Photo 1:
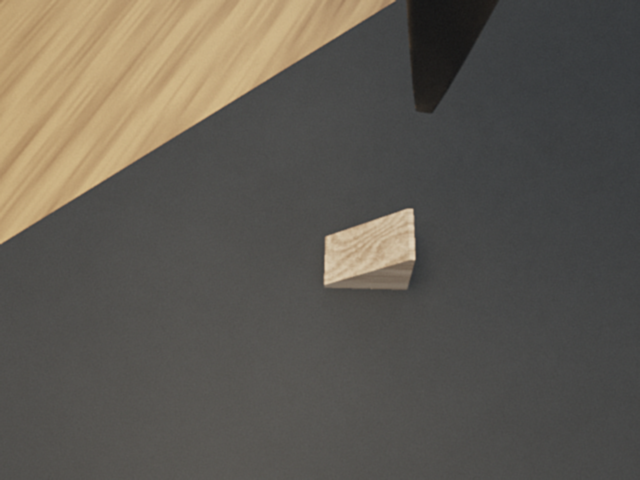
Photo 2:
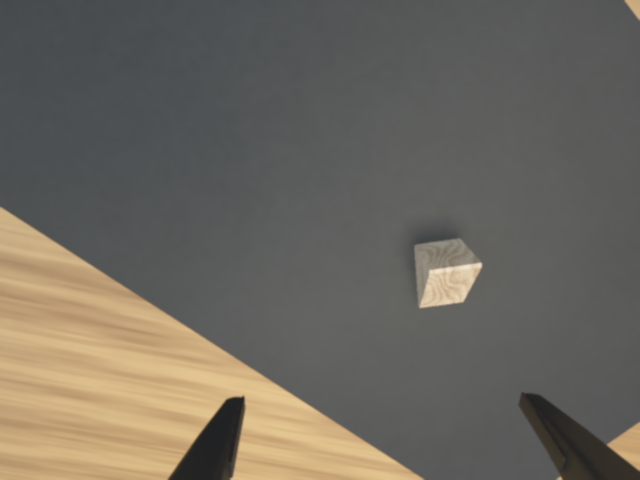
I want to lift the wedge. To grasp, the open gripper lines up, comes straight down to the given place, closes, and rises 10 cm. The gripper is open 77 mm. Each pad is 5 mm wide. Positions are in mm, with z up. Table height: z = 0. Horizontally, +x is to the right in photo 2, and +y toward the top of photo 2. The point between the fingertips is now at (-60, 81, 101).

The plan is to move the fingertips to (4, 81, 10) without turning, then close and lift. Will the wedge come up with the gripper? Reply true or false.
true

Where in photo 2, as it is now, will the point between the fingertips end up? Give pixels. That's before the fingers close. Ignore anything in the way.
(483, 259)

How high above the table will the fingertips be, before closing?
10 mm

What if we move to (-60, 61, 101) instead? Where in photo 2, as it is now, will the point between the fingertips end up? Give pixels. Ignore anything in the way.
(379, 452)

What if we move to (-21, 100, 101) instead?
(532, 339)

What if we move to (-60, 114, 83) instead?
(379, 265)

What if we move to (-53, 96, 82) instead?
(398, 317)
